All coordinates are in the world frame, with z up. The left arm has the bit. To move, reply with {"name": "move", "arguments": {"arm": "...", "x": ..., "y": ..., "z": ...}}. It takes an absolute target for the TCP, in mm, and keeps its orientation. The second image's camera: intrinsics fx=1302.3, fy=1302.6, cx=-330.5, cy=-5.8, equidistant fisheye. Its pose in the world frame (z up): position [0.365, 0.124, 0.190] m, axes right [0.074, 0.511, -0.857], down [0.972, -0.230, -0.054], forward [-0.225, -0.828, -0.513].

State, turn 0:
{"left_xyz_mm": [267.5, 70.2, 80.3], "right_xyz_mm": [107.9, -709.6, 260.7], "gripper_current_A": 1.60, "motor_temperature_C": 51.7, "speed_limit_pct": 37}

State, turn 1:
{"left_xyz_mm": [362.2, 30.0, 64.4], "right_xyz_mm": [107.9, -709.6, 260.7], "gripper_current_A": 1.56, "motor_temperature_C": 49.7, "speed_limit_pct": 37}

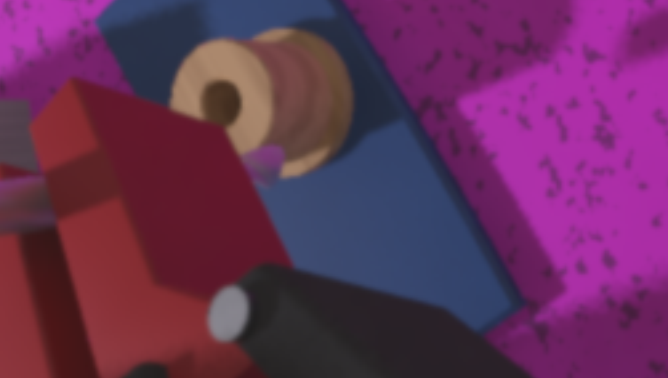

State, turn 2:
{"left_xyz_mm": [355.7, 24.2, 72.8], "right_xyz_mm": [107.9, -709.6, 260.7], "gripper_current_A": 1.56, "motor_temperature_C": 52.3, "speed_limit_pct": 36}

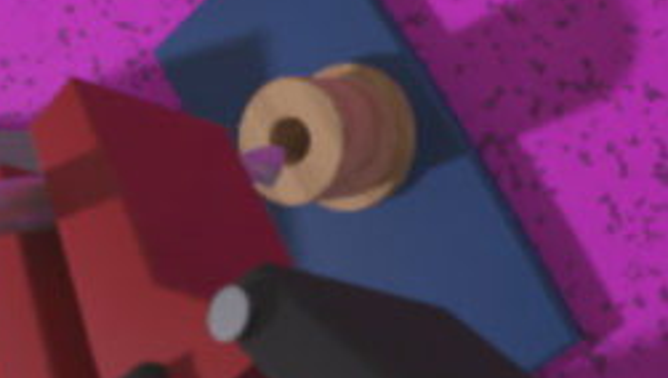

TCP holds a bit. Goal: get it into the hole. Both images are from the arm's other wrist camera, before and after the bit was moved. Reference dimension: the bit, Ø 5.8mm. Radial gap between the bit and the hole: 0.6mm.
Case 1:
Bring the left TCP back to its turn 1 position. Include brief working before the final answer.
Now at [355.7, 24.2, 72.8]
Move by [6.5, 5.8, -8.4]
x: 355.7 + 6.5 = 362.2
y: 24.2 + 5.8 = 30.0
z: 72.8 - 8.4 = 64.4
=> {"name": "move", "arguments": {"arm": "left", "x": 362.2, "y": 30.0, "z": 64.4}}

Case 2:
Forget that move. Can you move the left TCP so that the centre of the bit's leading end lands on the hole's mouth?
{"name": "move", "arguments": {"arm": "left", "x": 351.8, "y": 20.2, "z": 61.4}}

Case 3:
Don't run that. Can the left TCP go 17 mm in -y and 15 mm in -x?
{"name": "move", "arguments": {"arm": "left", "x": 340.7, "y": 7.2, "z": 72.8}}
